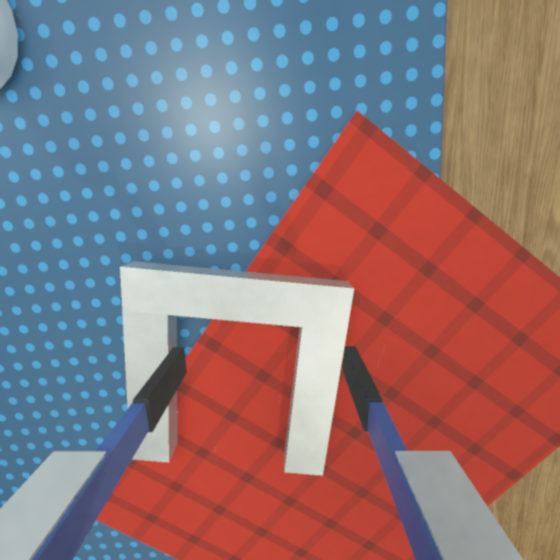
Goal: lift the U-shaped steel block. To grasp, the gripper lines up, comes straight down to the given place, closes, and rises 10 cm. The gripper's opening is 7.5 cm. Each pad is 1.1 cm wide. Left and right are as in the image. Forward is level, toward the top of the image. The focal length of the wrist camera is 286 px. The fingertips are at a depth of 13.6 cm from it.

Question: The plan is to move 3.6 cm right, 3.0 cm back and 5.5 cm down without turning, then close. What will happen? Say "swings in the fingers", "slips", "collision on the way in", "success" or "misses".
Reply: slips
